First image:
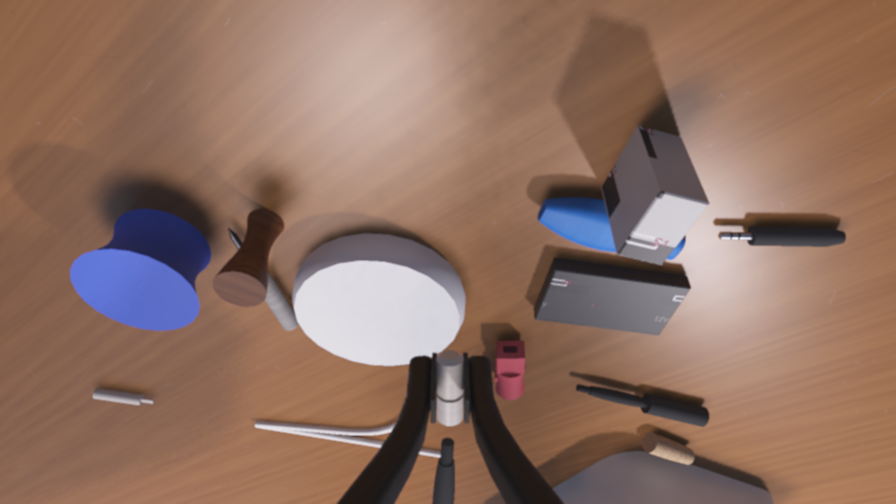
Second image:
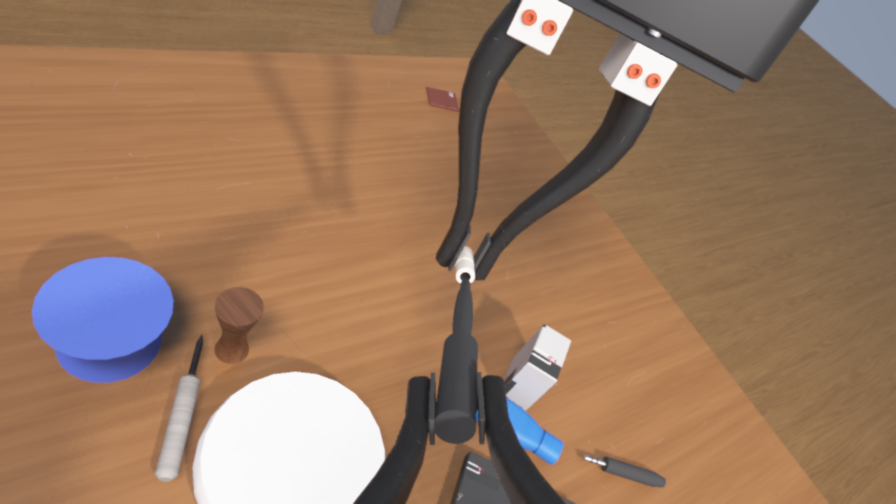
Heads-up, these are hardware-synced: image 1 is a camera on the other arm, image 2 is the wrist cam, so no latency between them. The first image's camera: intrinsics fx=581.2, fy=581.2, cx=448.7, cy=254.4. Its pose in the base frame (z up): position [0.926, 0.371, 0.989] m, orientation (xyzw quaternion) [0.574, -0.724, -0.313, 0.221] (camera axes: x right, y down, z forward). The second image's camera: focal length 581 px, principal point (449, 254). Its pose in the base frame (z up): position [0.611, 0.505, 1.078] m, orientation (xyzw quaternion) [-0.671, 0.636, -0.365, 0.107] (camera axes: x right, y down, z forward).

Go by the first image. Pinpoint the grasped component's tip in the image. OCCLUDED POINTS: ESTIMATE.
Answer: (447, 441)
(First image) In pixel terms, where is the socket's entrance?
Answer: (450, 418)
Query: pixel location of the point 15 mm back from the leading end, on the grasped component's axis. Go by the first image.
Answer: (445, 476)
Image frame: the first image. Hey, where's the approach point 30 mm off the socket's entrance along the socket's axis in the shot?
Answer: (449, 488)
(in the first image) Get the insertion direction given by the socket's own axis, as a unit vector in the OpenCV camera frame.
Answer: [0.00, -0.92, -0.40]
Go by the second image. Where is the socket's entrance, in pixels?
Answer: (465, 276)
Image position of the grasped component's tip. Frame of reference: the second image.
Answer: (465, 283)
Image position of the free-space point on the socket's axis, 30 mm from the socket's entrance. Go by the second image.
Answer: (467, 313)
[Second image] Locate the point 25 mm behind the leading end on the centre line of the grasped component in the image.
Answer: (463, 314)
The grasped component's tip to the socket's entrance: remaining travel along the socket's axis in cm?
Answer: 0.85 cm
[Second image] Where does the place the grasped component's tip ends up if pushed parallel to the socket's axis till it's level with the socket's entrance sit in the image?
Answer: (465, 273)
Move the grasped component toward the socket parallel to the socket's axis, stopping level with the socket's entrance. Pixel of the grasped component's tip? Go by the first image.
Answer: (447, 420)
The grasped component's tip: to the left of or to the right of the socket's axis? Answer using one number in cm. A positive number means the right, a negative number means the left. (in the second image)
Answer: 0.00
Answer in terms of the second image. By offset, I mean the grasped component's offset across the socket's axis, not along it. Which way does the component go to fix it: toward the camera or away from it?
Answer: Away from the camera, 1.4 mm.
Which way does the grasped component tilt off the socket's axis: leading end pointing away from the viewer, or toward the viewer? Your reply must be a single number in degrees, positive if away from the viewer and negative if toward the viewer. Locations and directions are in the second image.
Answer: 1.1
